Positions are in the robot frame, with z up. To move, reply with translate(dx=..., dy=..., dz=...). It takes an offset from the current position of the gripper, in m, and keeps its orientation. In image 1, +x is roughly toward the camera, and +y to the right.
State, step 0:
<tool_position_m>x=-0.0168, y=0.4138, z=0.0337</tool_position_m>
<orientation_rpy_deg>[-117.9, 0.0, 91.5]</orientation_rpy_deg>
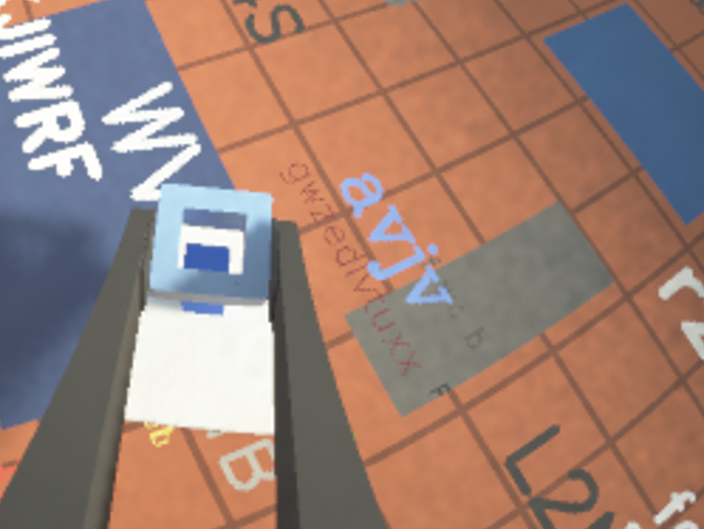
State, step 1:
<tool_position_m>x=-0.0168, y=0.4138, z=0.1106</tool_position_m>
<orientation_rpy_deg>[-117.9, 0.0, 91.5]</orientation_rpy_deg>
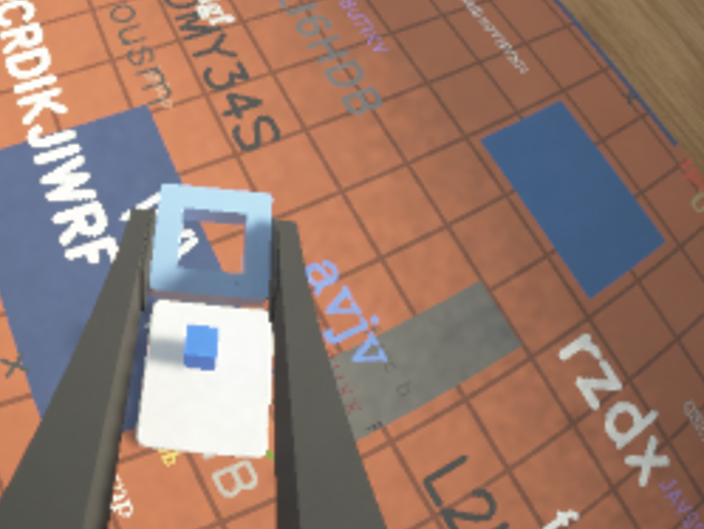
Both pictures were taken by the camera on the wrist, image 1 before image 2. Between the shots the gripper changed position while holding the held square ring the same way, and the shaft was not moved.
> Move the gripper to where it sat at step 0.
translate(dx=0.0000, dy=0.0000, dz=-0.0769)
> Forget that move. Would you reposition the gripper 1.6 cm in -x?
translate(dx=-0.0160, dy=0.0000, dz=0.0000)
